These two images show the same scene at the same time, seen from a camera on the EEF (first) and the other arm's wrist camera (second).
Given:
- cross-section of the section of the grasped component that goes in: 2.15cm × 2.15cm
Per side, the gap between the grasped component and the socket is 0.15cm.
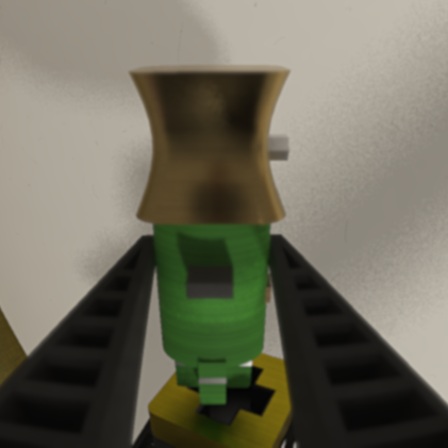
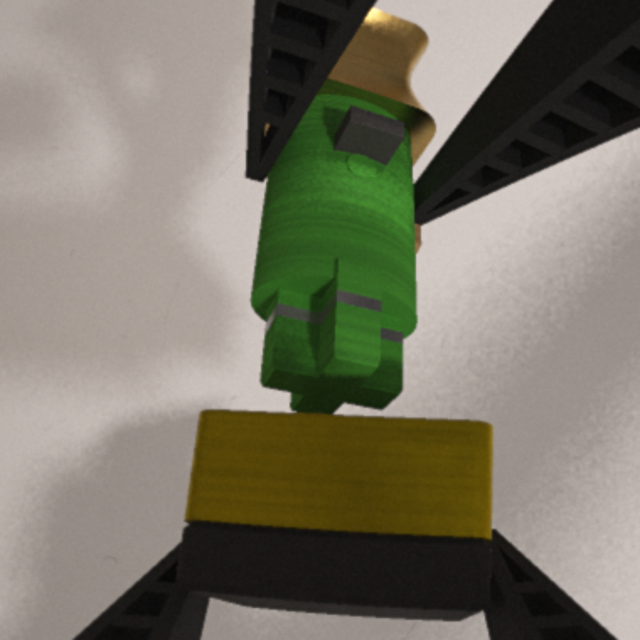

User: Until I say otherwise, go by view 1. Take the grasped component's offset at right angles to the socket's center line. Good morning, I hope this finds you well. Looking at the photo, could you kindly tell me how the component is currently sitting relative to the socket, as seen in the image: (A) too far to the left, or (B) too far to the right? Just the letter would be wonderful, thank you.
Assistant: A

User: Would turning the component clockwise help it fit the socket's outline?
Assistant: Yes.

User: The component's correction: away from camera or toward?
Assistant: Away from the camera.

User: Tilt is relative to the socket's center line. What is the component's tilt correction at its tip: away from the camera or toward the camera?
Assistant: The tip needs 5° away from the camera.

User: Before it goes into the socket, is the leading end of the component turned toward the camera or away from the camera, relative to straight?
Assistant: toward
